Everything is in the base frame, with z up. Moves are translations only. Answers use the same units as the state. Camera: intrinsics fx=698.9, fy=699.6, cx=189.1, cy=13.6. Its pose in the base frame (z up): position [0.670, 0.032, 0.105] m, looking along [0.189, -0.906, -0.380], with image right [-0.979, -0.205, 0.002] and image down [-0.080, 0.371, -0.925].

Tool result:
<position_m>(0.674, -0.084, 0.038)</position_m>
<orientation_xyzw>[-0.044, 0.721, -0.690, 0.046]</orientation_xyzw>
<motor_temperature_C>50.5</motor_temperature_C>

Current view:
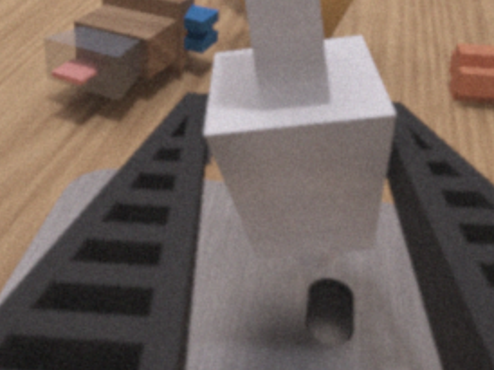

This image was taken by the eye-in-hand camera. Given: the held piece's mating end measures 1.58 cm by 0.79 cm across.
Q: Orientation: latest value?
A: [-0.044, 0.721, -0.690, 0.046]
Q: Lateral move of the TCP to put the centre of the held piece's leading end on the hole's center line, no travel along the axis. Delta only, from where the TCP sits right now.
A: (-0.004, 0.004, 0.000)
